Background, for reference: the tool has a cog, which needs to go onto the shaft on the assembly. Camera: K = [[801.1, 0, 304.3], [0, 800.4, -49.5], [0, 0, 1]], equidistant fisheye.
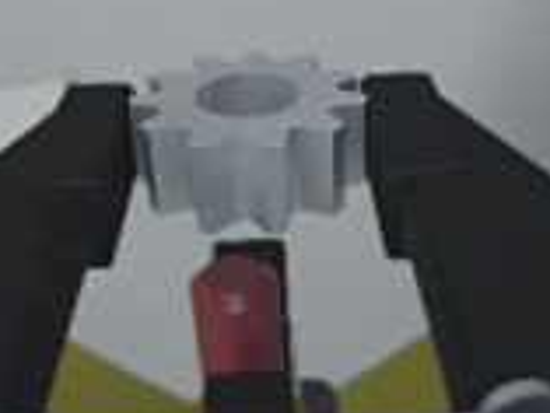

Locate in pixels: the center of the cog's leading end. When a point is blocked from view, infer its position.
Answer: (252, 173)
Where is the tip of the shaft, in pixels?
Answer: (233, 273)
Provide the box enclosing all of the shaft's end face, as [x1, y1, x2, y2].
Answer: [201, 255, 264, 293]
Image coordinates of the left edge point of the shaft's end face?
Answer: (201, 275)
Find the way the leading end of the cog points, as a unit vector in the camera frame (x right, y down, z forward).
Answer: [0.03, 0.97, 0.25]
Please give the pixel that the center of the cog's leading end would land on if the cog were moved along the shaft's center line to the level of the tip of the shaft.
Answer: (259, 275)
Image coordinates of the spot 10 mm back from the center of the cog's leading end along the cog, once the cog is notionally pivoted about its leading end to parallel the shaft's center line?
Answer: (248, 106)
